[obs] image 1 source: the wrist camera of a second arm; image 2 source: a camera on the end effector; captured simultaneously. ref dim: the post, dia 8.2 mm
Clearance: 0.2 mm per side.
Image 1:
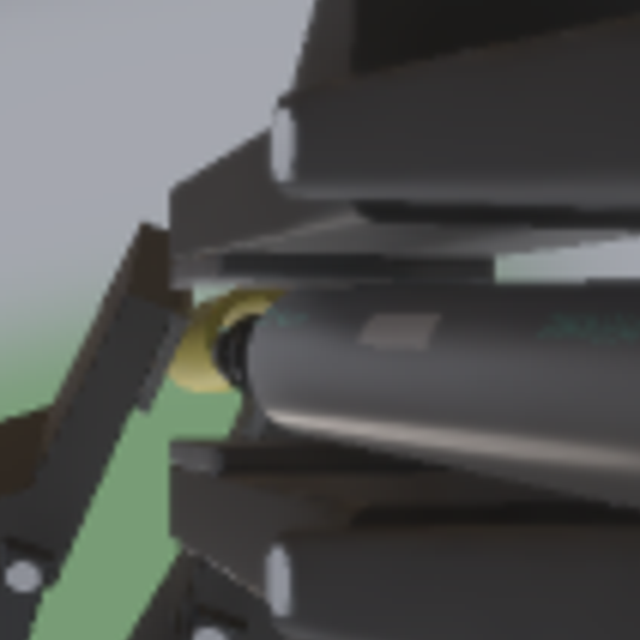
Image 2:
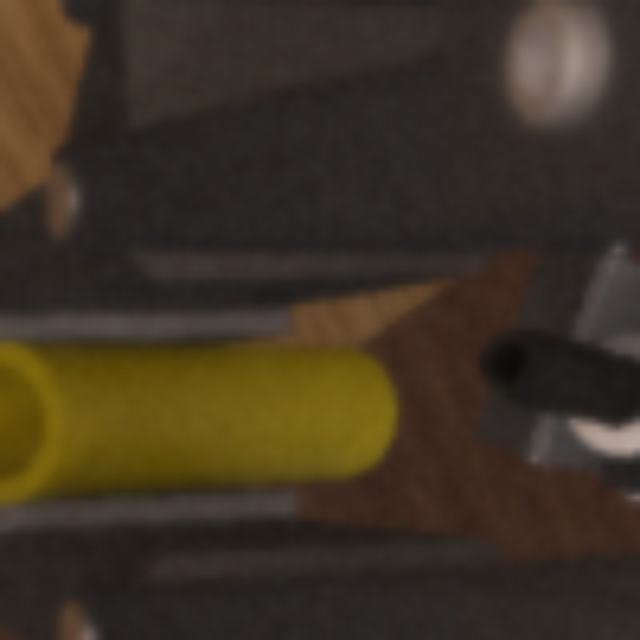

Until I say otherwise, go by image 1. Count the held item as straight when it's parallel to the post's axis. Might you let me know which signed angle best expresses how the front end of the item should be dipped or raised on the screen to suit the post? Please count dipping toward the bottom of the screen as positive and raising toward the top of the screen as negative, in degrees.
+3°
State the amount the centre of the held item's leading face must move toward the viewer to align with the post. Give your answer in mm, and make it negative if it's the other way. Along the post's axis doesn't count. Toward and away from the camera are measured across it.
8.3
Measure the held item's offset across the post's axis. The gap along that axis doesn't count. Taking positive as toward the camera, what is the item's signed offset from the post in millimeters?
-8.3 mm
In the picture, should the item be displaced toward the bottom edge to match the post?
Yes
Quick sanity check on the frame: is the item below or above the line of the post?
Above
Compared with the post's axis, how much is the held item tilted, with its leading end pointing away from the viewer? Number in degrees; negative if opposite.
-8
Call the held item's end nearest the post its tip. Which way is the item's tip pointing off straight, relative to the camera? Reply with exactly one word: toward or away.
toward
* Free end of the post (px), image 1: (242, 353)
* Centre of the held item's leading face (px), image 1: (257, 336)
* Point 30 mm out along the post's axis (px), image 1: (169, 346)
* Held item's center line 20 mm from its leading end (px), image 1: (230, 342)
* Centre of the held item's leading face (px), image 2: (340, 411)
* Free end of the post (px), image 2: (509, 362)
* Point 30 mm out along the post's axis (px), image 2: (333, 315)
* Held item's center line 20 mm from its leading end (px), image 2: (204, 416)
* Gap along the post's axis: 22.2 mm
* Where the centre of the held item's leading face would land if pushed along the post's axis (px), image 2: (468, 438)
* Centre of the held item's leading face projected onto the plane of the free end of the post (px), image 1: (321, 340)
